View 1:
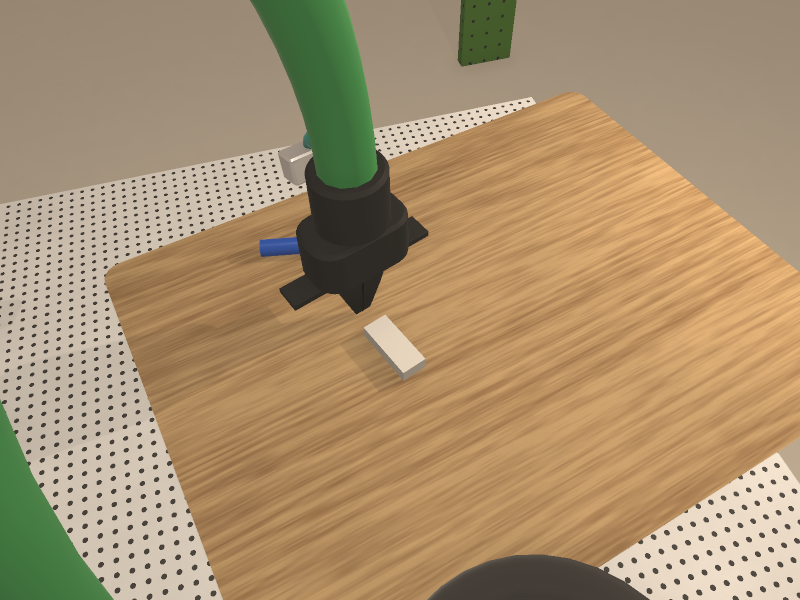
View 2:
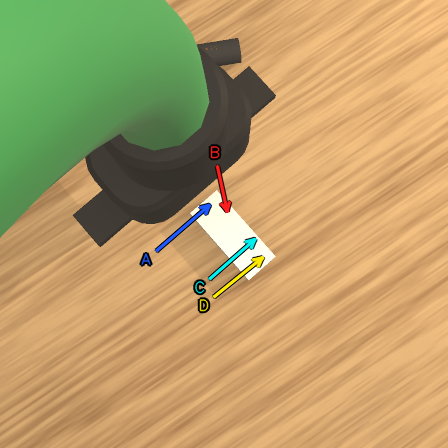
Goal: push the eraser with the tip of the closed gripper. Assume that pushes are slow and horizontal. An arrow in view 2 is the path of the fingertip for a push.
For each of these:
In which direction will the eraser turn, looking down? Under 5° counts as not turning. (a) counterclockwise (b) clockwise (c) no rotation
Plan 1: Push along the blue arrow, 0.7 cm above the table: b
